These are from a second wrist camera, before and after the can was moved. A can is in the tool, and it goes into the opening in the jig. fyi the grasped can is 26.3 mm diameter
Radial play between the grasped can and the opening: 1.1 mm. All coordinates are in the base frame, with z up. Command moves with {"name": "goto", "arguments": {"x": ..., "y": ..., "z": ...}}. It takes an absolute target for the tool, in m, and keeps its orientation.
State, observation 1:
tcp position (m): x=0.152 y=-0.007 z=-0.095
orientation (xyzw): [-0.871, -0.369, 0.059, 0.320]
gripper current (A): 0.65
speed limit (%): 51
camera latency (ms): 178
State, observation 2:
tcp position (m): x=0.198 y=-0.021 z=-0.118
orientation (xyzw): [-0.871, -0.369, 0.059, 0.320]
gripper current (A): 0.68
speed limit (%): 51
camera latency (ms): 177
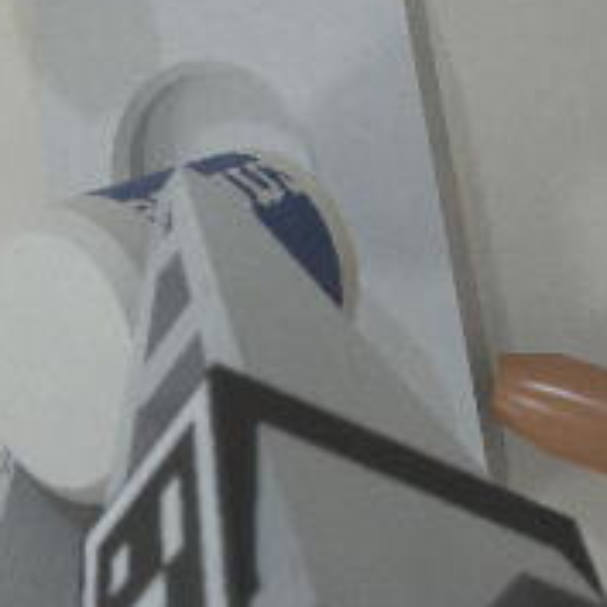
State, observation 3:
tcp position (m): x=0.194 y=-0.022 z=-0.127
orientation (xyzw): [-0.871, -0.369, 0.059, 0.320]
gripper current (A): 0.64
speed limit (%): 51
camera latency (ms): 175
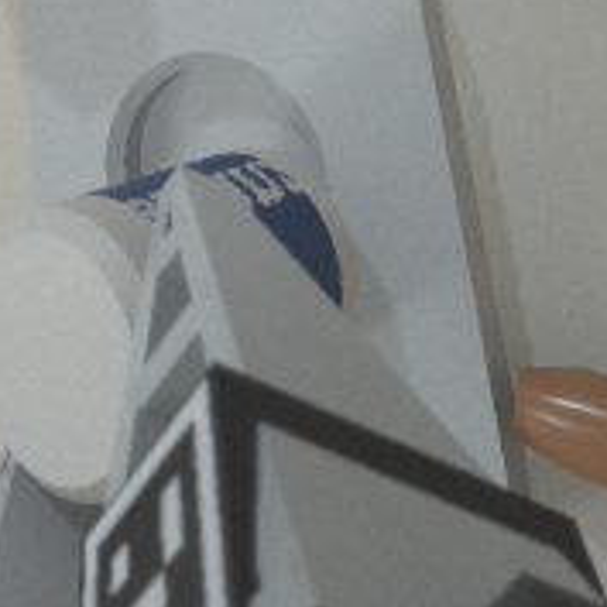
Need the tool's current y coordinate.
-0.022
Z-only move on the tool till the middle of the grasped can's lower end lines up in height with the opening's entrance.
{"name": "goto", "arguments": {"x": 0.194, "y": -0.022, "z": -0.129}}
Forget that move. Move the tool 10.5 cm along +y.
{"name": "goto", "arguments": {"x": 0.194, "y": 0.083, "z": -0.127}}
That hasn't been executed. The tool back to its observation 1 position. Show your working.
Now at x=0.194 y=-0.022 z=-0.127
Move by x=-0.042 y=0.015 z=0.032
x: 0.194 - 0.042 = 0.152
y: -0.022 + 0.015 = -0.007
z: -0.127 + 0.032 = -0.095
=> {"name": "goto", "arguments": {"x": 0.152, "y": -0.007, "z": -0.095}}
